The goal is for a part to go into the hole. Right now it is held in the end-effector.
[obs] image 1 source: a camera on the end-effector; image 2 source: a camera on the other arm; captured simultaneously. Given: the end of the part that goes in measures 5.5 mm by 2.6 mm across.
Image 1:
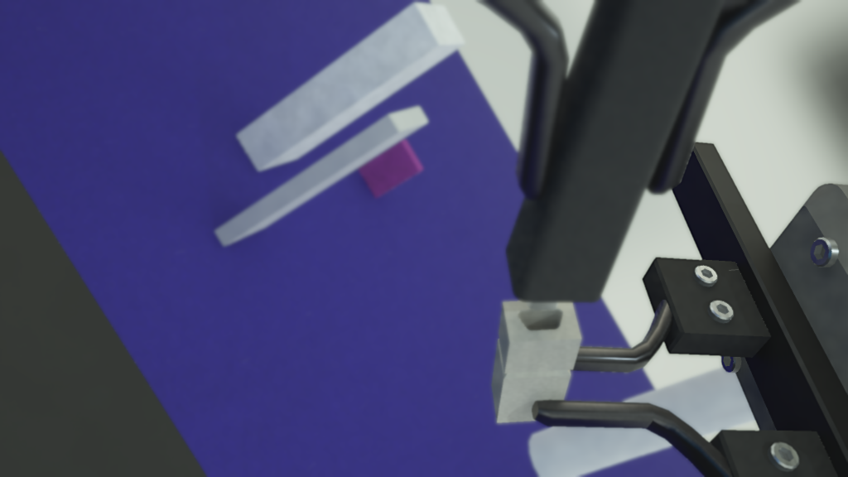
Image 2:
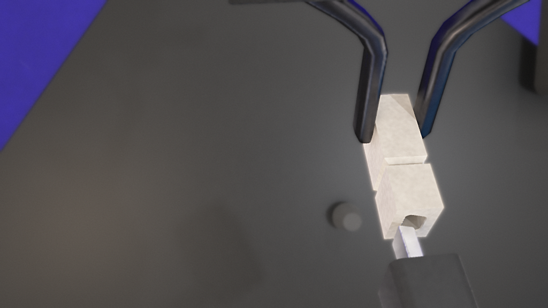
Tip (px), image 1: (541, 302)
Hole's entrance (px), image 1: (541, 319)
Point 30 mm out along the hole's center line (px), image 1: (576, 153)
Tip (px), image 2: (403, 234)
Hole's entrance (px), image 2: (412, 224)
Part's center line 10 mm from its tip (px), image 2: (424, 297)
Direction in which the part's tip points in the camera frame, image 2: [-0.10, -0.75, 0.65]
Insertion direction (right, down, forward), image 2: [-0.06, -0.81, 0.58]
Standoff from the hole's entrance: 1.6 mm
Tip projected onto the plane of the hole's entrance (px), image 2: (400, 224)
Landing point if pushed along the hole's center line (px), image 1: (539, 308)
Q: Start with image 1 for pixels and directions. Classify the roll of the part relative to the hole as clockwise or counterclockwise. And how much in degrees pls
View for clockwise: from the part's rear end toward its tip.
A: 0.0°
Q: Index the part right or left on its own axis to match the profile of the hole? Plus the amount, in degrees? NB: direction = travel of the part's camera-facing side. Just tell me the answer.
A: 0.0°
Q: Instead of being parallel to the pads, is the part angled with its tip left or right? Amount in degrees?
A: Left, 5.4°
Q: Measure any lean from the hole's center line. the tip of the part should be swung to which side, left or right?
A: right
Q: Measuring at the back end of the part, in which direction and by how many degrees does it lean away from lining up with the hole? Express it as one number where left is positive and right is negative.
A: -5.8°
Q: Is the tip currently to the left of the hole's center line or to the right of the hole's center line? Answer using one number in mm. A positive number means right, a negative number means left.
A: -0.5
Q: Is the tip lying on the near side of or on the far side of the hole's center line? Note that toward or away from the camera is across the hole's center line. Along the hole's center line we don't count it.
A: Far side
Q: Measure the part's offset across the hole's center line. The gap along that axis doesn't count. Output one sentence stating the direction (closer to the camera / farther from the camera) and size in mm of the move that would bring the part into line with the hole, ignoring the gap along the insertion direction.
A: Move it 1.8 mm closer to the camera.
